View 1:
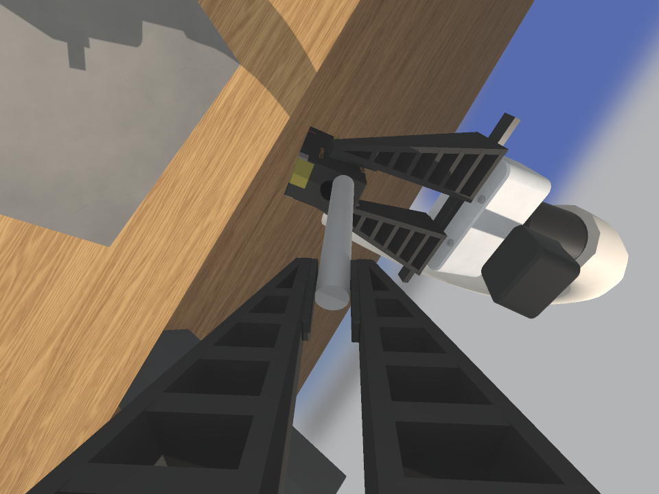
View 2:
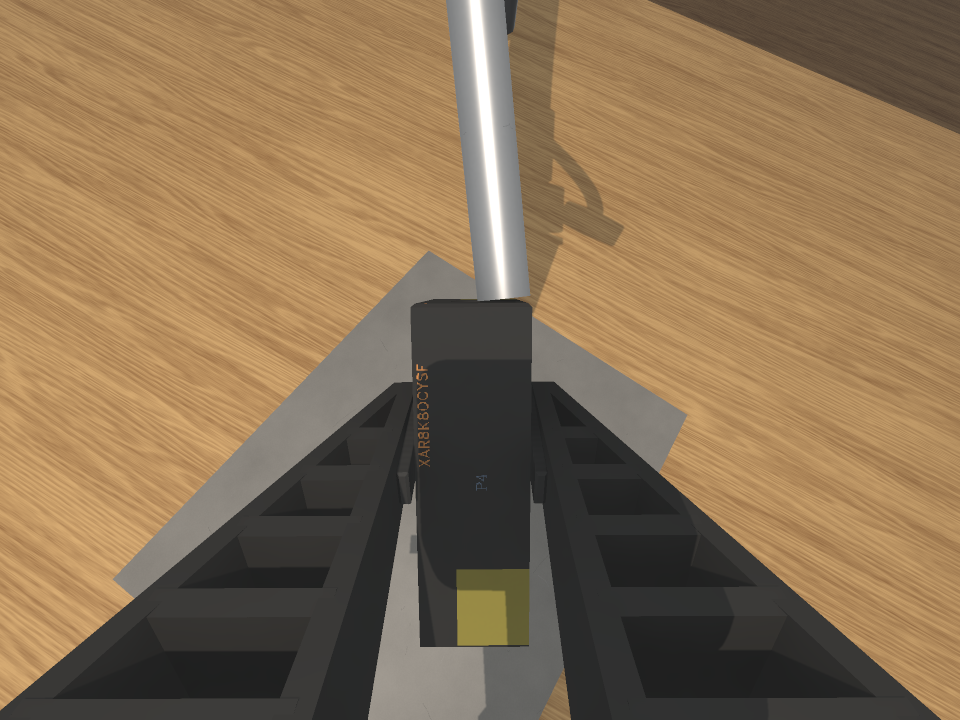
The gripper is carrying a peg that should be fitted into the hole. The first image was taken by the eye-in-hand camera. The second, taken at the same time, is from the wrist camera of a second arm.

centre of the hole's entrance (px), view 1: (330, 190)
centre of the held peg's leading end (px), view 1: (343, 185)
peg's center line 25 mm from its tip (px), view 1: (340, 211)
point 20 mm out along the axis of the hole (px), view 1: (329, 208)
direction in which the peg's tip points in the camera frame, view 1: [0.08, -0.60, 0.80]
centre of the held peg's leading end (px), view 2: (503, 298)
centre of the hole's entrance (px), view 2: (477, 300)
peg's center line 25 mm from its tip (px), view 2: (490, 164)
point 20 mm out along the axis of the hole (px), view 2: (476, 199)
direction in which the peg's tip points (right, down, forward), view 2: [0.10, 0.98, 0.14]
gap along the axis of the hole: 0.6 mm
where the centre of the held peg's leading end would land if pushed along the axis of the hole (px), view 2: (503, 301)
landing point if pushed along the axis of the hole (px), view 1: (343, 184)
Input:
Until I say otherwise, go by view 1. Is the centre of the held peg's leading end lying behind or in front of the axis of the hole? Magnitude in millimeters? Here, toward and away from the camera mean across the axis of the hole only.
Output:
3.3 mm in front
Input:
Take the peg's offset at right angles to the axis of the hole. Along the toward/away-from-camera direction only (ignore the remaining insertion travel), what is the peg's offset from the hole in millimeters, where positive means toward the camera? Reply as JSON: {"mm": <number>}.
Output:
{"mm": 3.3}
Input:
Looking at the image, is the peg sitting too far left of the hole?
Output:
No
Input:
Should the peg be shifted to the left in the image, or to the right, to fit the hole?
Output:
It should be shifted to the left.
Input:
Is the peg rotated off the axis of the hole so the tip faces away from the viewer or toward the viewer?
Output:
toward
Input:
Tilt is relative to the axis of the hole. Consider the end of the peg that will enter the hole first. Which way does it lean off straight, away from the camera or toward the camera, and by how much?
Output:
Toward the camera, 5°
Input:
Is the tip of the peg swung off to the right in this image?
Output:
Yes.
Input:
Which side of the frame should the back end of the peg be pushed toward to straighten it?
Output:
Right
